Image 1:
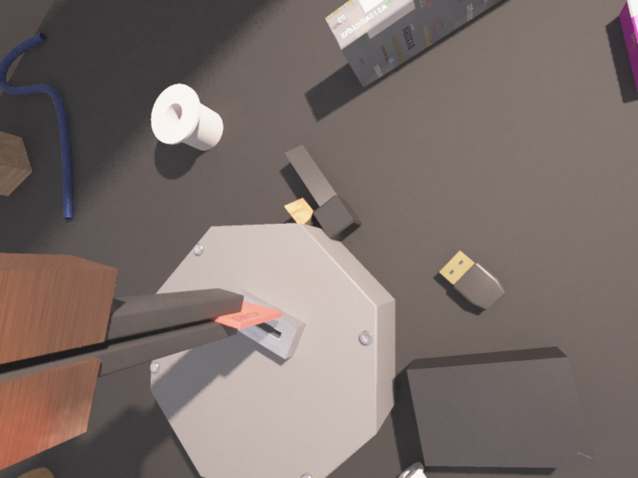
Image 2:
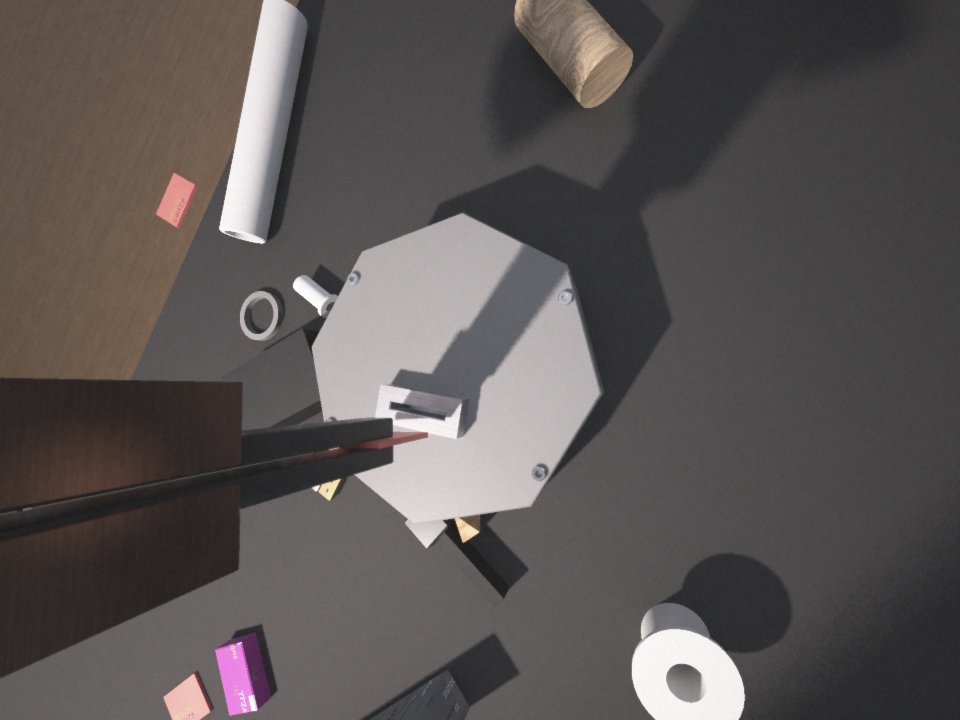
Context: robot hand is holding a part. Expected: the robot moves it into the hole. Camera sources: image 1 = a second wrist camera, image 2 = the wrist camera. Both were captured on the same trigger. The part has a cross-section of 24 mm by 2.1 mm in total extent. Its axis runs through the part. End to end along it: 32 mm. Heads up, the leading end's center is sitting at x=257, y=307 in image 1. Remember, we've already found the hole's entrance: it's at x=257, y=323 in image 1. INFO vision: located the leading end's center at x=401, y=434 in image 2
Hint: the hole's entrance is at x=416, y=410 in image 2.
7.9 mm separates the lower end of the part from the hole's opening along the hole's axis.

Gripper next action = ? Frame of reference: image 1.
Twist the part 11.1° clockwise, as seen from its rear end. Move the part 6.7 mm toward the bottom of the picture and 6.4 mm away from the viewer. Then slide it straight in.
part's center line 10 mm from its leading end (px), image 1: x=245, y=310
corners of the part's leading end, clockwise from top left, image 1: x=234, y=298, x=282, y=312, x=281, y=317, x=233, y=302
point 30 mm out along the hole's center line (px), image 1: x=214, y=333
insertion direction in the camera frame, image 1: [0.39, 0.08, 0.92]
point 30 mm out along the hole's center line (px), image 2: x=376, y=415
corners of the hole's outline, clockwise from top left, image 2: x=390, y=401, x=445, y=412, x=444, y=420, x=389, y=409
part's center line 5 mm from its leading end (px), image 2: x=393, y=435
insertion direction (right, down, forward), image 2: [0.31, 0.06, 0.95]
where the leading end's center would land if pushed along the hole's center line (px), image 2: x=410, y=432
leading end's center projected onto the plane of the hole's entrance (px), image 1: x=267, y=305
